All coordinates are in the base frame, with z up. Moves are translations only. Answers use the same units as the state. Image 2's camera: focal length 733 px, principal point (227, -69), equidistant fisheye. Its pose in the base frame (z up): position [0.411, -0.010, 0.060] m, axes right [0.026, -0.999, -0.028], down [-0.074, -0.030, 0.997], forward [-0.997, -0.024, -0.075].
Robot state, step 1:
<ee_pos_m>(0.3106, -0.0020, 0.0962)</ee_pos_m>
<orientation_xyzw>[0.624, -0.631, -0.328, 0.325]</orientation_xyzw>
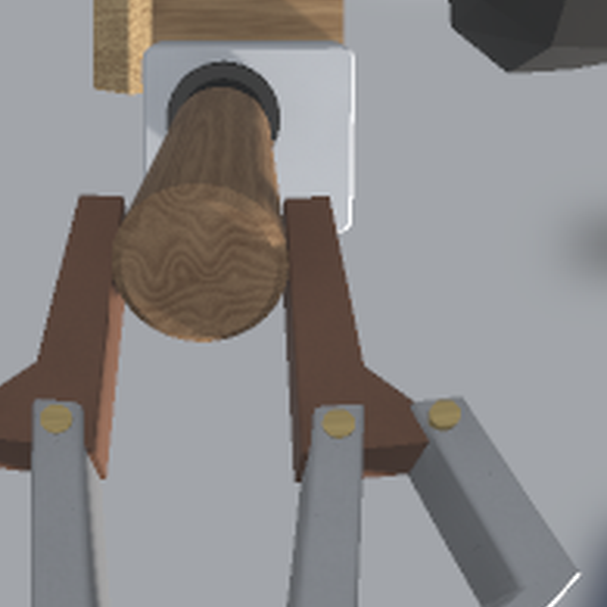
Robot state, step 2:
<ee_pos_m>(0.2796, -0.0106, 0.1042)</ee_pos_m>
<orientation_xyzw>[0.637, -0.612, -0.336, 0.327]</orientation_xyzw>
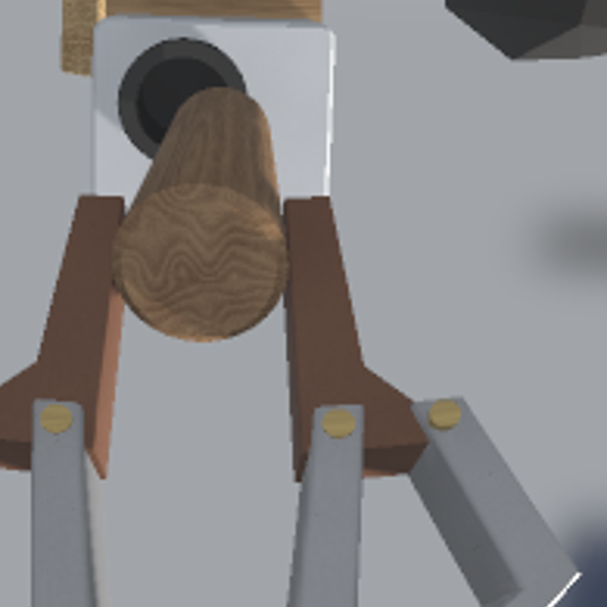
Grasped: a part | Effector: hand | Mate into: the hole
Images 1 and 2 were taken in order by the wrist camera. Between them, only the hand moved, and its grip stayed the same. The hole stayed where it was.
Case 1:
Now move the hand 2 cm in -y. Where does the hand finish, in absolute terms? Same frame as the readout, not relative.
(0.2796, -0.0306, 0.1042)
